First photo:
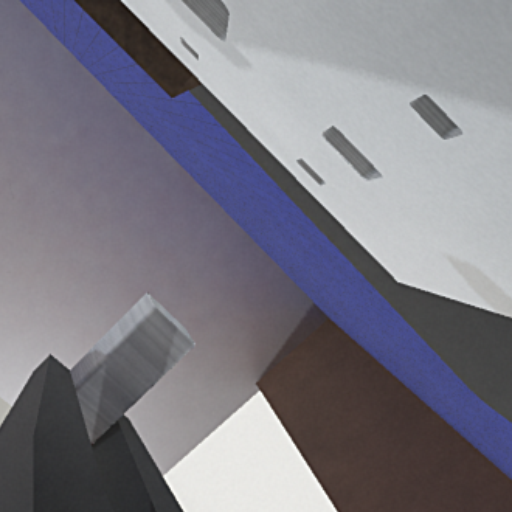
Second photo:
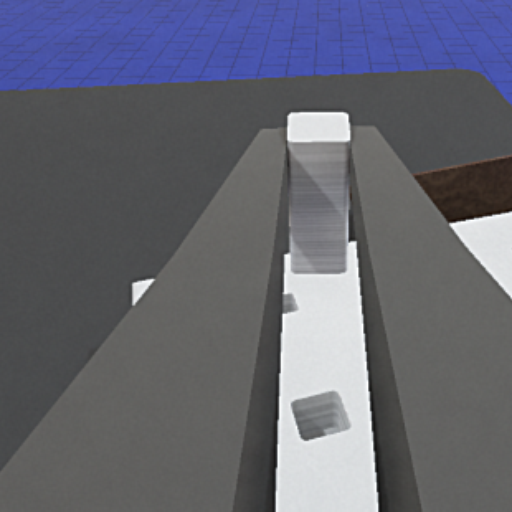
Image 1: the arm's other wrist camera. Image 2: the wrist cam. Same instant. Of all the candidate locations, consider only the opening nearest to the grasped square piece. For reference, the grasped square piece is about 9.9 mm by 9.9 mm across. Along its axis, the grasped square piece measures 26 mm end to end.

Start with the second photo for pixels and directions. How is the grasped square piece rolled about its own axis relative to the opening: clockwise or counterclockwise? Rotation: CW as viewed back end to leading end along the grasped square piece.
Clockwise
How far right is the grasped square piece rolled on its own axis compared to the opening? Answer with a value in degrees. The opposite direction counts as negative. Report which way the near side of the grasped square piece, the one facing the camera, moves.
-15
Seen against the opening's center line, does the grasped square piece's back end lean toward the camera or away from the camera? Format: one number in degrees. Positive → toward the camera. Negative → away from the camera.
3
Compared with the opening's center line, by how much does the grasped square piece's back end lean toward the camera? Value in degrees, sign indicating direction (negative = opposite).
3
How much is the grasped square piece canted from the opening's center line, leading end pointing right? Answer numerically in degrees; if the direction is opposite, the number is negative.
-1
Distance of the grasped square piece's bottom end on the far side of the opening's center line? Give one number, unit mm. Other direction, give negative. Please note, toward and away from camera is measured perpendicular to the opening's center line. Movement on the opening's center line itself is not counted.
2.7
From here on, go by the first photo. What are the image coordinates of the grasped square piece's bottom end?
(170, 317)
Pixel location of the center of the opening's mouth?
(350, 154)
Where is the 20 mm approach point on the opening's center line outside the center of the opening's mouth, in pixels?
(248, 254)
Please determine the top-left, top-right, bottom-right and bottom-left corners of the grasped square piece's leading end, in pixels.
(146, 290), (185, 328), (197, 346), (155, 306)
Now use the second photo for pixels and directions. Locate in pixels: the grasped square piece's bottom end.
(318, 255)
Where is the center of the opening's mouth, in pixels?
(320, 414)
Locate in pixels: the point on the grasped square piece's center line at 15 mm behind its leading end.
(318, 185)
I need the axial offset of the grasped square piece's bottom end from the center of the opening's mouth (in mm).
35.9
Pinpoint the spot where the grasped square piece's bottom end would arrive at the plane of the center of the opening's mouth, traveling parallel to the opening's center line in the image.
(322, 403)
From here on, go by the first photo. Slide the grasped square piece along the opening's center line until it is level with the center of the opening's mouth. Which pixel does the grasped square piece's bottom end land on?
(340, 150)
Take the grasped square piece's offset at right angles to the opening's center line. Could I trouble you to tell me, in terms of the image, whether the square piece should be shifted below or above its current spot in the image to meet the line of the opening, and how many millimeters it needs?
Below, 1.5 mm
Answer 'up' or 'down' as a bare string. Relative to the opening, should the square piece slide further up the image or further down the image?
down
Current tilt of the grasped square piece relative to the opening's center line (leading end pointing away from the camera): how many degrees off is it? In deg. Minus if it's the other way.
4
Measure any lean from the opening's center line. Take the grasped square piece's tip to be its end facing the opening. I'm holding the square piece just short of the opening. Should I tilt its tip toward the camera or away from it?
Toward the camera.
